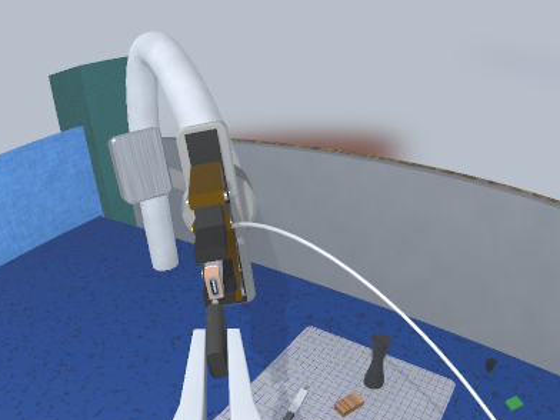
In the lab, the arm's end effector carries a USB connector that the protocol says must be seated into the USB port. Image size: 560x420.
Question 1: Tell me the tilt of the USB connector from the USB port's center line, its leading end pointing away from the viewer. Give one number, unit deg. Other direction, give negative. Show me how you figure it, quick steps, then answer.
If it were straight, the USB connector would be seen about 36° from end-on
It's seen about 36° from end-on
Its rear end leans 36 - 36 = 0°
Answer: 0

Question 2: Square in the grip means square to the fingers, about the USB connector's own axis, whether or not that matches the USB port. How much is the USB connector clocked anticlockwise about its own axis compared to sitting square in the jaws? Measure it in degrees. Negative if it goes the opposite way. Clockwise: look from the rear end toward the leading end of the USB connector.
9

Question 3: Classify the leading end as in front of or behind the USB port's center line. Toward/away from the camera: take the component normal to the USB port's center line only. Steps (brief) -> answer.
Leading end at (216, 306), USB port at (214, 287)
Gap along the axis ≈ 9.0 mm
Pushed straight in, it lands at (216, 295)
Its miss has a component of 7.8 px away from the viewer
Scale that way ≈ 1.84 px/mm
Offset = 7.8 / 1.84 = 4.2 mm
Answer: Behind

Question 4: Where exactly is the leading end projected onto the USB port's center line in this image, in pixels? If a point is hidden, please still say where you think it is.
(214, 298)
